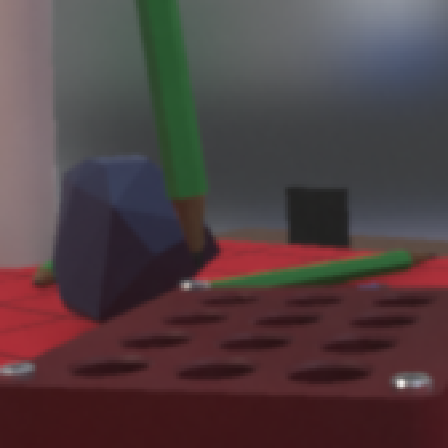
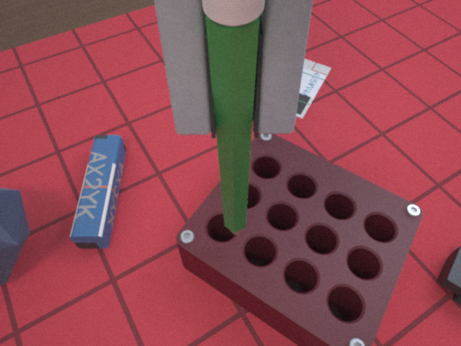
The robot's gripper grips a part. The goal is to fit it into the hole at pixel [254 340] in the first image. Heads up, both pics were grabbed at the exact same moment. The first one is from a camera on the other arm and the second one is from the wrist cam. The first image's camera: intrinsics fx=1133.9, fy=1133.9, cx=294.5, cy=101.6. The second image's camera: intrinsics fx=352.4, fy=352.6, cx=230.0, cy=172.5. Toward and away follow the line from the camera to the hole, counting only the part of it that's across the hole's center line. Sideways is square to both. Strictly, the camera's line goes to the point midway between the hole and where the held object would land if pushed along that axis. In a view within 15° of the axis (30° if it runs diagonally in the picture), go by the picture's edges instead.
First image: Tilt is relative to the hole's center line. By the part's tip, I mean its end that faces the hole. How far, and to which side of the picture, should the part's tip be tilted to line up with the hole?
6.1° to the left

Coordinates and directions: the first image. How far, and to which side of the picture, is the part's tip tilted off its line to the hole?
6.1° to the right

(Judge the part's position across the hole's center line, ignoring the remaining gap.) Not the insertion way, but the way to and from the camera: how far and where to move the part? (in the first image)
42.2 mm closer to the camera

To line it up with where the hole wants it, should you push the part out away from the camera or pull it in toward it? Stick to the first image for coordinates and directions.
Pull in
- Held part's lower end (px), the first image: (199, 269)
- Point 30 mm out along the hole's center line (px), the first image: (247, 200)
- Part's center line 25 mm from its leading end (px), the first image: (183, 170)
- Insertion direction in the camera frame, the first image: [0.05, 1.00, 0.02]
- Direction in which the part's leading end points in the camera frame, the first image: [0.16, 0.99, 0.01]
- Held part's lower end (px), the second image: (235, 234)
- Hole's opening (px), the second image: (321, 238)
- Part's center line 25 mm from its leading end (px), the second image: (235, 215)
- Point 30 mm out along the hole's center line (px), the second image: (338, 210)
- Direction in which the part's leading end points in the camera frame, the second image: [0.02, 0.47, 0.88]
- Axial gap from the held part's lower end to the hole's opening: 9.3 mm
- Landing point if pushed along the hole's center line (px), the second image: (235, 242)
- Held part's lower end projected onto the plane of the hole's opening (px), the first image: (201, 306)

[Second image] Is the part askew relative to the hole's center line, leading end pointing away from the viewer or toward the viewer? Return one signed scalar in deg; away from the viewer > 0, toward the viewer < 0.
6.2

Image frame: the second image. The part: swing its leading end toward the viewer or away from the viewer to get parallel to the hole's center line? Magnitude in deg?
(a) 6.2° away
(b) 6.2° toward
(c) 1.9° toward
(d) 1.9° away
b
